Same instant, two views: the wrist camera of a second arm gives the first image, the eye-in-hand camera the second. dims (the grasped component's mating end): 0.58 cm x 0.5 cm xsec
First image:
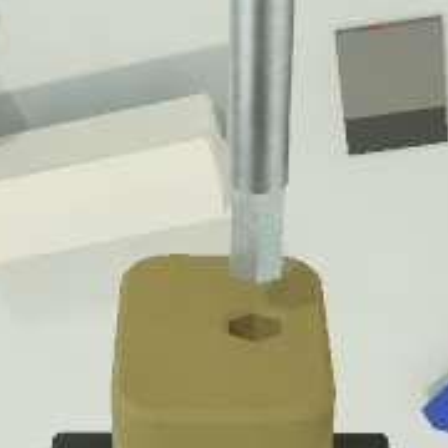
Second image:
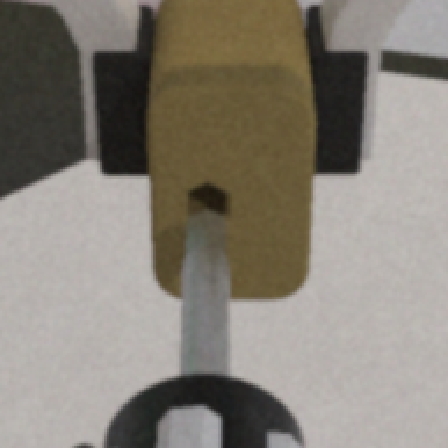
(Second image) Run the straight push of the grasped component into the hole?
Yes. It's lined up and straight, so guide it straight in.
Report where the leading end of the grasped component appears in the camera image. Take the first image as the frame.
[255, 273]
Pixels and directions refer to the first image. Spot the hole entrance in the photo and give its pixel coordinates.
[254, 323]
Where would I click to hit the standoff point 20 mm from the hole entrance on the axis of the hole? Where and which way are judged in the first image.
[258, 137]
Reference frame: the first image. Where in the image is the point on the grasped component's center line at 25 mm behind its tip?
[261, 23]
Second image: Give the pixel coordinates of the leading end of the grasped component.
[206, 226]
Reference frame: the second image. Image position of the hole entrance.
[206, 205]
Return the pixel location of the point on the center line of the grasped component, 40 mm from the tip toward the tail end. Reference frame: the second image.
[204, 411]
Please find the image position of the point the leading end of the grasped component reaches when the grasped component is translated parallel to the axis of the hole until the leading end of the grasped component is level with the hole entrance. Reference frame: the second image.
[206, 205]
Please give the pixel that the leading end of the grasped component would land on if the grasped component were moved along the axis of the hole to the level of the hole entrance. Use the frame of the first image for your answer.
[254, 323]
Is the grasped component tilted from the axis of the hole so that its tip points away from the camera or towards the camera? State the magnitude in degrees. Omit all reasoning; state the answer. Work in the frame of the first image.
0 degrees
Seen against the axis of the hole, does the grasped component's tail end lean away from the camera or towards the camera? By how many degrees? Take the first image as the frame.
0 degrees
